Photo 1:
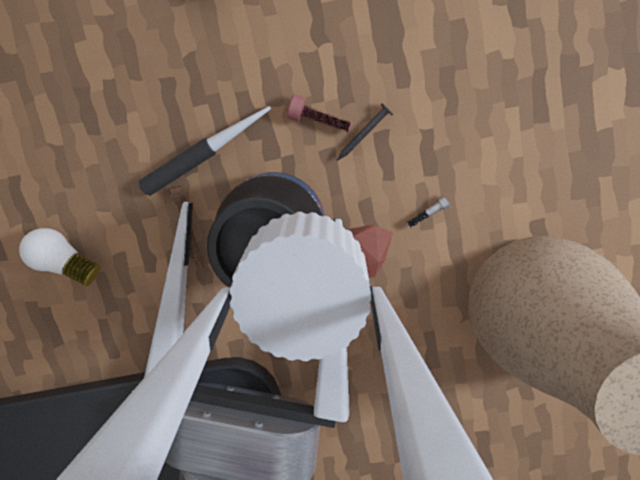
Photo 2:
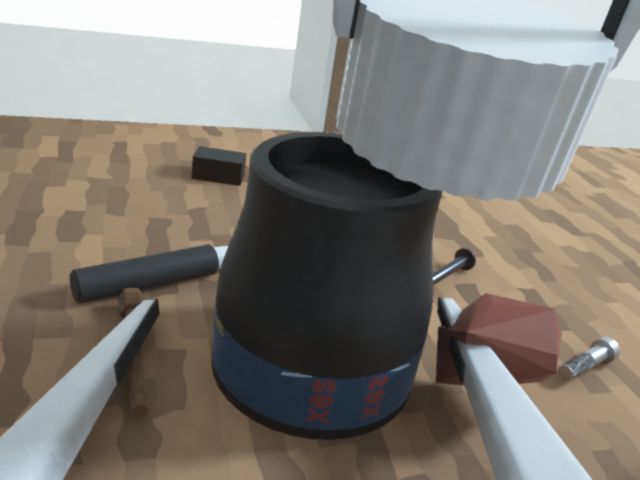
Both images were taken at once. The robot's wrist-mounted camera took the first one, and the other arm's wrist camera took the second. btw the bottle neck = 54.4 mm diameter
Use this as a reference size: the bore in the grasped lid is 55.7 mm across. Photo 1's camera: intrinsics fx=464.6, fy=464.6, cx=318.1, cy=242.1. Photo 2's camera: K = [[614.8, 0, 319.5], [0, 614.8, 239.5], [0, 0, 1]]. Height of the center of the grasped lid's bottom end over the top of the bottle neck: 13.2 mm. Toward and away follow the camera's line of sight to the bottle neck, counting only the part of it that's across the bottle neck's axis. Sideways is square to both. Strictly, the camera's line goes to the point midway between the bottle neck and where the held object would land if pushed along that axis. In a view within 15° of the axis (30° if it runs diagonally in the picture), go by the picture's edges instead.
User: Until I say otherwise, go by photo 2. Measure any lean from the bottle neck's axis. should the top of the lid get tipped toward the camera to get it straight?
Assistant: no
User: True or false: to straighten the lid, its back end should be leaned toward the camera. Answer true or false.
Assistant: false
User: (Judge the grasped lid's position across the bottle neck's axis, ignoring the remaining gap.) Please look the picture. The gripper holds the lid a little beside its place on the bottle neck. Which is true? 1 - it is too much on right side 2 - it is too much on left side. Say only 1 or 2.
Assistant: 1
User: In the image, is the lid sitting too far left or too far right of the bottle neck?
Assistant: Right
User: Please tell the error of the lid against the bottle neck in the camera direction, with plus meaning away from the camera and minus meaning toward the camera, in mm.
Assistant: -1.1 mm
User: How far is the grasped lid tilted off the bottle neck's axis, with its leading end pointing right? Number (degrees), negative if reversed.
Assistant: -1.6
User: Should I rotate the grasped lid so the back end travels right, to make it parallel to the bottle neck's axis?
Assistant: no
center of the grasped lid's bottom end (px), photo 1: [304, 271]
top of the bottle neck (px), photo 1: [258, 249]
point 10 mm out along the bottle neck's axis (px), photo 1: [255, 255]
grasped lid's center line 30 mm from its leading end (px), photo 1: [300, 299]
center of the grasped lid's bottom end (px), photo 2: [449, 138]
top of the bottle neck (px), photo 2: [347, 164]
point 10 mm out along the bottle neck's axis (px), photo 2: [353, 130]
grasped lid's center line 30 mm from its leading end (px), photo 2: [483, 23]
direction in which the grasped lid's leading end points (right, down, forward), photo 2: [-0.15, 0.81, 0.57]
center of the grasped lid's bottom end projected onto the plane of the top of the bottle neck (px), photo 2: [437, 184]
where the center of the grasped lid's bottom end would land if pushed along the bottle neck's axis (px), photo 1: [305, 263]
